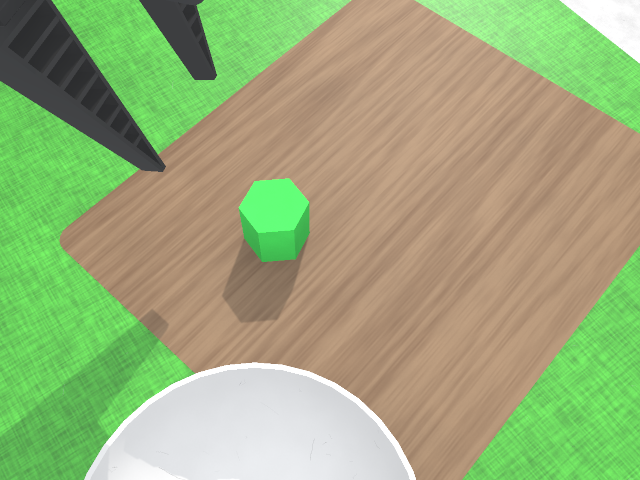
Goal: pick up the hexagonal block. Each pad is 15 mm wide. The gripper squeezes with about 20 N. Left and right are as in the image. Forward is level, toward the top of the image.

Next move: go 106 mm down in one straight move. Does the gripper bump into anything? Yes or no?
Yes
